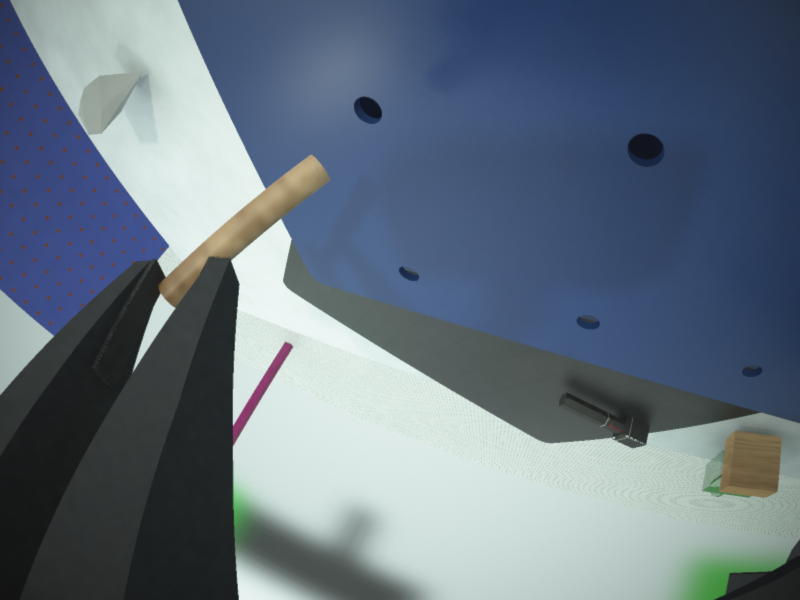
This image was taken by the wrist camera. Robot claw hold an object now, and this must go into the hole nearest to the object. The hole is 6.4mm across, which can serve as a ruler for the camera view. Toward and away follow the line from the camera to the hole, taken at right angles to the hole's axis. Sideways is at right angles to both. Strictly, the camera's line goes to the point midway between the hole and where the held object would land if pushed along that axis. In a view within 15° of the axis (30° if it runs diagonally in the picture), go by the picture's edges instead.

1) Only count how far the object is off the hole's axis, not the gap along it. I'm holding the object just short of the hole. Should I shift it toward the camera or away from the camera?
I should shift it away from the camera.

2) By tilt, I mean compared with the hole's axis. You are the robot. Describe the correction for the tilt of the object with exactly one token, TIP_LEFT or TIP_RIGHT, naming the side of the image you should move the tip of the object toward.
TIP_LEFT

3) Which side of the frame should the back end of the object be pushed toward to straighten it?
Right

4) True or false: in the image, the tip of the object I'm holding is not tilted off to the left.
True

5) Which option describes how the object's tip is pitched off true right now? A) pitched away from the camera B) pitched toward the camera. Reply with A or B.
B

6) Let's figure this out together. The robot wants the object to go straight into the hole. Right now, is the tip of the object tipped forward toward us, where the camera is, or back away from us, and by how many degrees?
Forward toward us, 28 degrees.

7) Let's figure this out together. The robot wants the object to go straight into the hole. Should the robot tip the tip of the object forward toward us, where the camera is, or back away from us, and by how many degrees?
Back away from us, 28 degrees.

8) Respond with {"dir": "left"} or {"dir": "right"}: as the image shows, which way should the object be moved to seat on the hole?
{"dir": "left"}

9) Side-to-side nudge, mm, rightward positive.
-1.2 mm
